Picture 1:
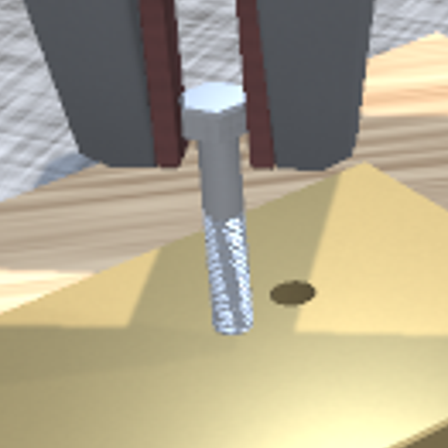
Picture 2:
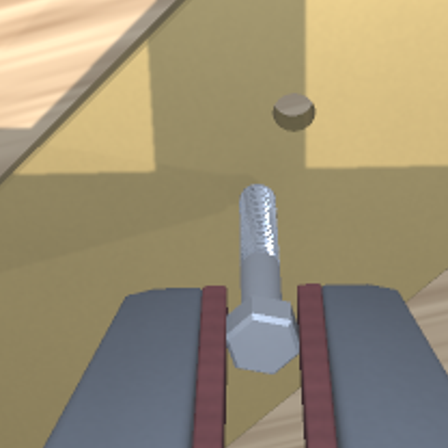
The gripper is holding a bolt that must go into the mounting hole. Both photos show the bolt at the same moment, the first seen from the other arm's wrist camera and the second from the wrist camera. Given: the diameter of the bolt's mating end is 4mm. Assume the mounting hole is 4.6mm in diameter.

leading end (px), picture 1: [233, 325]
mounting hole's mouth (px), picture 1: [293, 293]
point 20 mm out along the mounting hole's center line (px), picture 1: [278, 114]
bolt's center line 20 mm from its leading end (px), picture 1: [218, 141]
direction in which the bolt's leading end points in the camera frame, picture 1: [0.02, 0.89, 0.46]
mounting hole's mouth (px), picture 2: [294, 112]
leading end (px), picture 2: [257, 198]
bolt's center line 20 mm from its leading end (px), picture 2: [261, 314]
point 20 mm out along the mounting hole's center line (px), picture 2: [303, 214]
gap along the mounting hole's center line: 2 mm
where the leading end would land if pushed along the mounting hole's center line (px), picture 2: [257, 188]
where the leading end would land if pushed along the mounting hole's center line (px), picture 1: [234, 344]
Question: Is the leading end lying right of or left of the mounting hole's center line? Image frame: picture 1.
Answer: left
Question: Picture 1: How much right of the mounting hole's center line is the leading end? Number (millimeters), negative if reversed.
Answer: -6
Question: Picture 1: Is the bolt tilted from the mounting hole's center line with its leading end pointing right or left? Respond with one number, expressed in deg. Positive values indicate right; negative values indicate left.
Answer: -0.5
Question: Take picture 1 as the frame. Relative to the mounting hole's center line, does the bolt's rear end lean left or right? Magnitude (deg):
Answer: right, 0.5 deg
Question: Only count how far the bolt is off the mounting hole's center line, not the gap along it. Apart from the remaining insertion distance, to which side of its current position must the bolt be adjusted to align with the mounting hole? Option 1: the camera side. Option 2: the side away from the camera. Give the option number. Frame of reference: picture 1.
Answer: 2
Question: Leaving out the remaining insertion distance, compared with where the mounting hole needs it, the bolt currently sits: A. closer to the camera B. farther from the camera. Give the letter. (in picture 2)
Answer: B
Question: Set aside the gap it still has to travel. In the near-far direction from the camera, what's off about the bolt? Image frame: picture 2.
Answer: It's too far from the camera.
